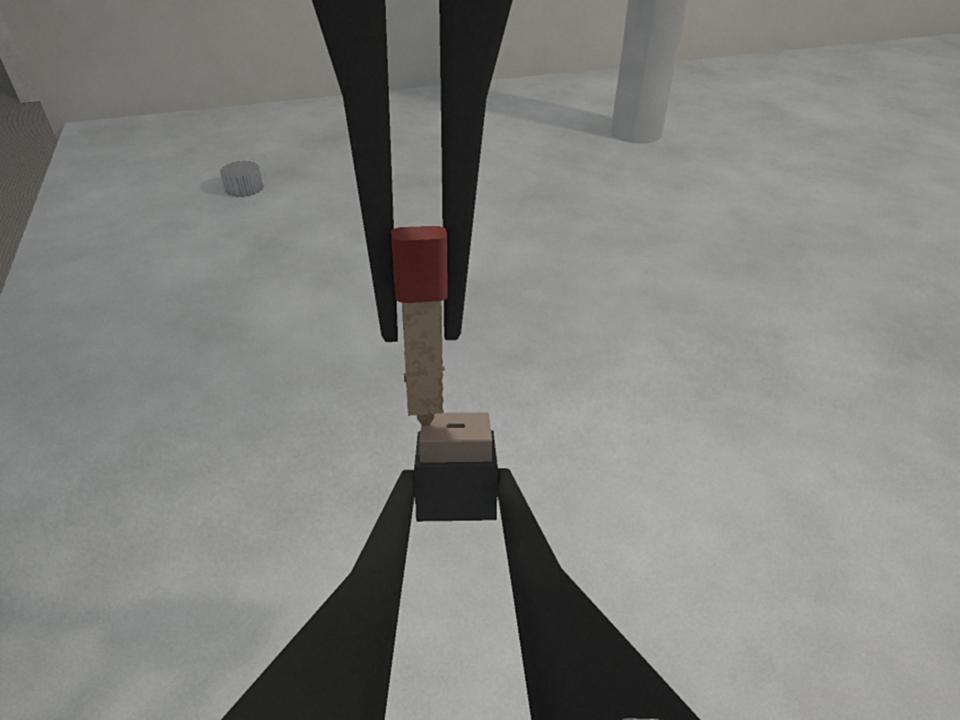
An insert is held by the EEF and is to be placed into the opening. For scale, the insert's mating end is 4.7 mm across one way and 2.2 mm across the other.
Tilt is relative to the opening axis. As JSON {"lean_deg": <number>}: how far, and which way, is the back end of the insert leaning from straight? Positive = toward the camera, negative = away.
{"lean_deg": 12}

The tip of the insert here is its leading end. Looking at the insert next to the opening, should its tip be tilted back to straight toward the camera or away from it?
Its tip should be tilted back toward the camera.
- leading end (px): (425, 424)
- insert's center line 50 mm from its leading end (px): (419, 250)
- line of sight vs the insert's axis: 51 deg
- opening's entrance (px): (455, 425)
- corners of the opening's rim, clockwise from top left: (446, 423), (464, 423), (465, 427), (446, 427)
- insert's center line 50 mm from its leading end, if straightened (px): (420, 237)
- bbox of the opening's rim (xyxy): [446, 423, 465, 427]

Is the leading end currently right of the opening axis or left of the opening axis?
left

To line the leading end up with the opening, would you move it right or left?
right
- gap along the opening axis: 0.3 mm
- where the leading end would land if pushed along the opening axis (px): (425, 425)

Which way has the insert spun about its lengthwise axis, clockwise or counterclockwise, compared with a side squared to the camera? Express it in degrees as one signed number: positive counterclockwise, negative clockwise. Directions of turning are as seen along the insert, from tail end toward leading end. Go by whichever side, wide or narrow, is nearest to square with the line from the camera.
3

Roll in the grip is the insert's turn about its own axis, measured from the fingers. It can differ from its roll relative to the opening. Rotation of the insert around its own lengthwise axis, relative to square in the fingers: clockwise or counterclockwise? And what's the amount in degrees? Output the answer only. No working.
counterclockwise, 2 deg
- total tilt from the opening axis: 12 deg
